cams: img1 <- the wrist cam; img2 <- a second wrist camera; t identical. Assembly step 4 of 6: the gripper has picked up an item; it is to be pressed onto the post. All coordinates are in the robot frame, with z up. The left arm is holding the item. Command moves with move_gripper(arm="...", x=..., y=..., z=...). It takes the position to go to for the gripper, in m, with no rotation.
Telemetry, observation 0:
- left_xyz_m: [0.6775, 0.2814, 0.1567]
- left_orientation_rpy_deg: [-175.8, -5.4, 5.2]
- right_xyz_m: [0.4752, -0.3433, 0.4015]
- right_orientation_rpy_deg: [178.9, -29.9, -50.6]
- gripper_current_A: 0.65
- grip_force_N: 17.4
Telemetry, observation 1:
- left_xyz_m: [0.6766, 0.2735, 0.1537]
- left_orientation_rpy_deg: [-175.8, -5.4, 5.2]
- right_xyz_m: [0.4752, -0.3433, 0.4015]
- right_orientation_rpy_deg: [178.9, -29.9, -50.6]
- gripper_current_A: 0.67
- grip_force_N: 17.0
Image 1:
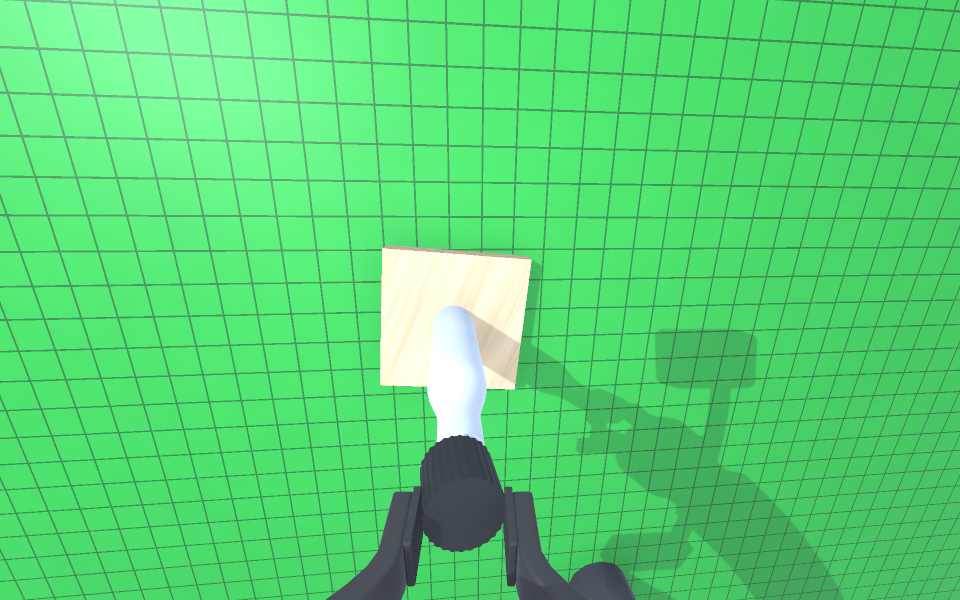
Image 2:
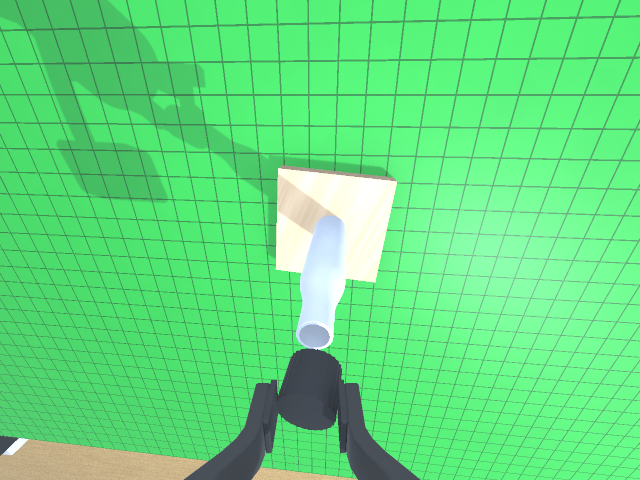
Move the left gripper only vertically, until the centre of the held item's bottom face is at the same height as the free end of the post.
move_gripper(arm="left", x=0.6766, y=0.2735, z=0.1408)
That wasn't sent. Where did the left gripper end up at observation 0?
[0.6775, 0.2814, 0.1567]
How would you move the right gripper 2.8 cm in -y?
move_gripper(arm="right", x=0.4752, y=-0.3713, z=0.4015)
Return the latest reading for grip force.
17.0 N
